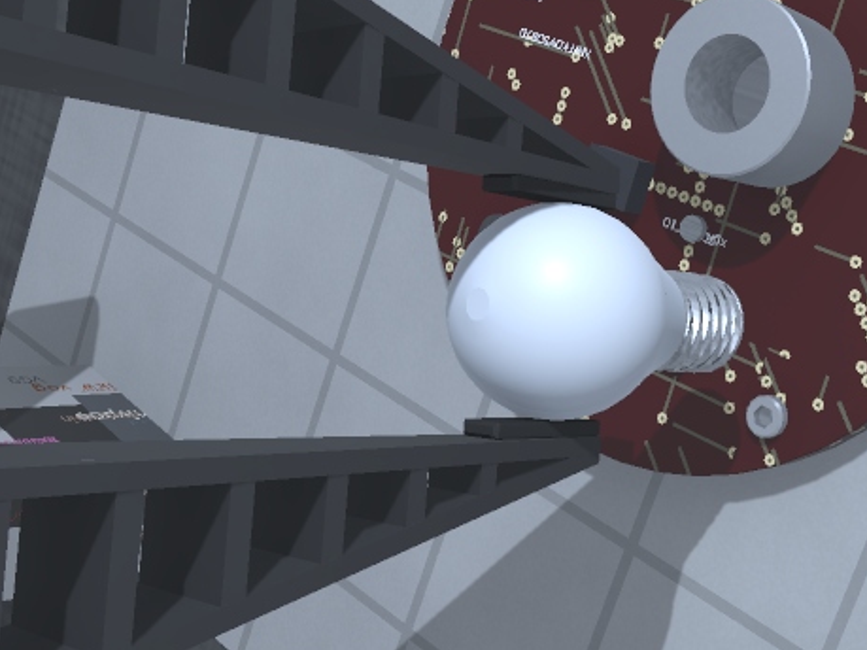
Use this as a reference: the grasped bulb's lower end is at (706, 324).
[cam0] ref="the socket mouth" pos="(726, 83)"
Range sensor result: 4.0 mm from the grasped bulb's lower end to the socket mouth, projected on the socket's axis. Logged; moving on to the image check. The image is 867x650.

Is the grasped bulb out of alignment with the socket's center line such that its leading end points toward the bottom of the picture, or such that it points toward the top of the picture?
down
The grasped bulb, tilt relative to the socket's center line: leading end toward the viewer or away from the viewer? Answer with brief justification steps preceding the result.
If it were straight, the grasped bulb would be seen about 32° from end-on
It's seen about 37° from end-on
Its rear end leans 37 - 32 = 5° away from the viewer, so its leading end points toward the viewer
Answer: toward
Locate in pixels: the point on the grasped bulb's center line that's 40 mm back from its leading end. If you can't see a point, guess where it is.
(499, 306)
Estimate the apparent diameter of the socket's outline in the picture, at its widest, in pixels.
101 px
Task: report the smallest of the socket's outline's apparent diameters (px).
84 px
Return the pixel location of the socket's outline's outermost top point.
(735, 33)
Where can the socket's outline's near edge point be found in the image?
(769, 88)
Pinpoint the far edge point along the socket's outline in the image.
(685, 78)
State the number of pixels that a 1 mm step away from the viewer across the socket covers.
5.8
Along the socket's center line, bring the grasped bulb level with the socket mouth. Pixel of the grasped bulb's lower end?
(720, 324)
